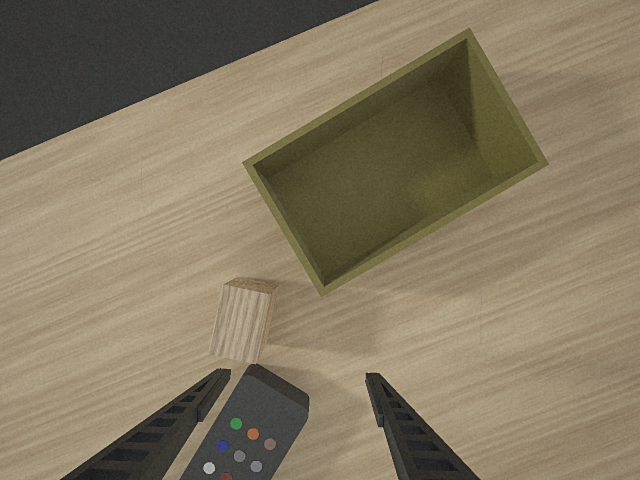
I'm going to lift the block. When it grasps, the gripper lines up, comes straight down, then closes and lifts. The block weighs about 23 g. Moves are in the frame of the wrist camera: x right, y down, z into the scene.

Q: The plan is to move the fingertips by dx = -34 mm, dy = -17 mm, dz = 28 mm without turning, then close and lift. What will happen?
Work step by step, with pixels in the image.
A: Open fingertips: (183, 322) and (296, 325)
Their height above the table: 37 mm
Way in: clear.
Between the pads: nothing. They close 2 mm short of it.
Answer: The fingers miss it, and close on air.
